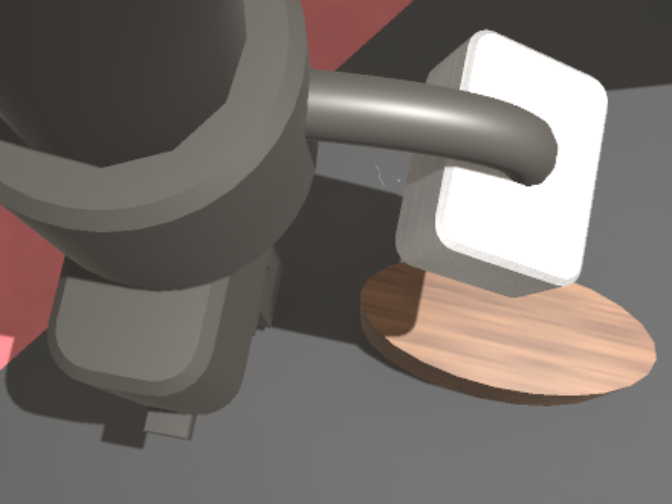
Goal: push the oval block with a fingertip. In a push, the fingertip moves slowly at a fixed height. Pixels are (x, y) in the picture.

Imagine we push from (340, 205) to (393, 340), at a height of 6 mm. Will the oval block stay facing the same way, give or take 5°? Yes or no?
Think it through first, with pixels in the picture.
In the picture, it goes mostly down.
The center of mass is at (498, 334). Projected to the push's height, it's at (493, 340).
The push's line passes left of the center of mass.
Pushing down, left of the center of mass, turns it counterclockwise.
Answer: No
